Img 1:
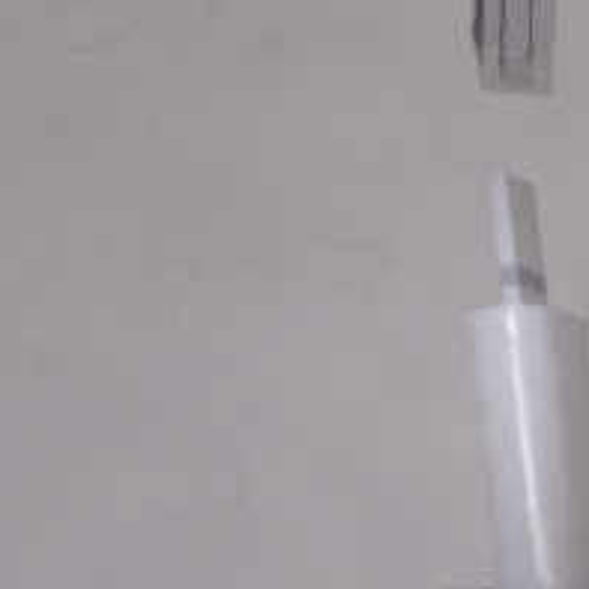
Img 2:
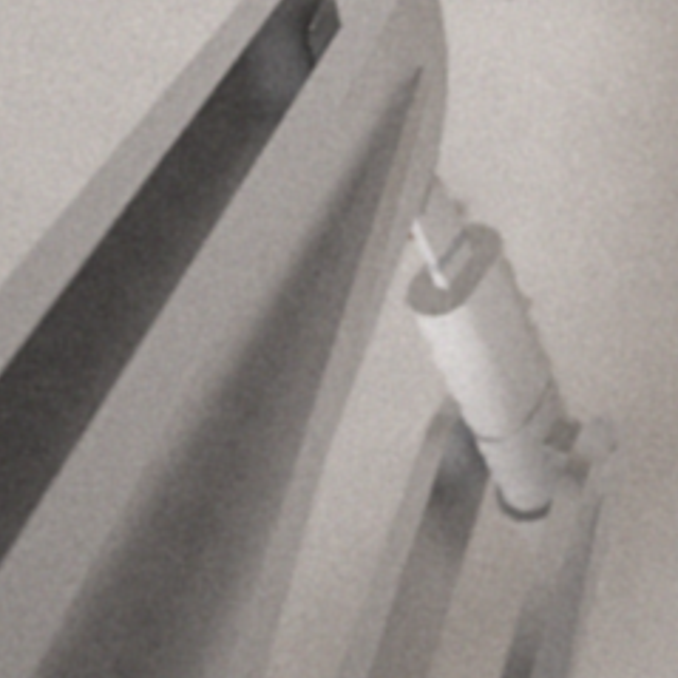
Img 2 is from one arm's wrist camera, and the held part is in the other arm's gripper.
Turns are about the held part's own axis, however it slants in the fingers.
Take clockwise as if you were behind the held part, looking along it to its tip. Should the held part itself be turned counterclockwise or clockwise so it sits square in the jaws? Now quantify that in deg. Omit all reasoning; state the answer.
7° clockwise
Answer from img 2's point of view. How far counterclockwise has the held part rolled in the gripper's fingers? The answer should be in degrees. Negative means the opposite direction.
-7
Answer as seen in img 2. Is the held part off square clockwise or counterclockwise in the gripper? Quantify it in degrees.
7° clockwise
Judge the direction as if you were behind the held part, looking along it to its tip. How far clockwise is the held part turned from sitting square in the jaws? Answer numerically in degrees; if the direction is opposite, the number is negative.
-7
